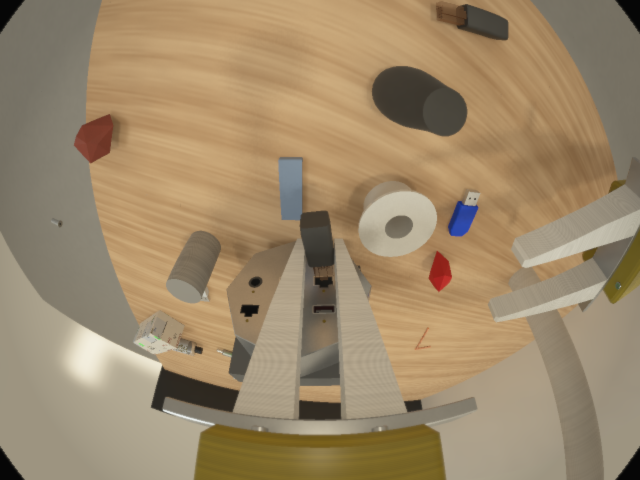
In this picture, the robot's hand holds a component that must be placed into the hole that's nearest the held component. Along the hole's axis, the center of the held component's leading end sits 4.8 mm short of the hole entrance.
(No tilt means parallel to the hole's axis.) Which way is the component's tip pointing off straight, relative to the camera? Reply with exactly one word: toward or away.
away

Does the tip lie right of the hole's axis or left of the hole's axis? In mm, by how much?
Right, 0.7 mm
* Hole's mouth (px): [323, 280]
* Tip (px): [324, 273]
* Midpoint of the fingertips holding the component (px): [319, 244]
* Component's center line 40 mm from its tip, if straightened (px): [321, 224]
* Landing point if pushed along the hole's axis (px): [324, 278]
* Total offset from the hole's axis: 2.3 mm
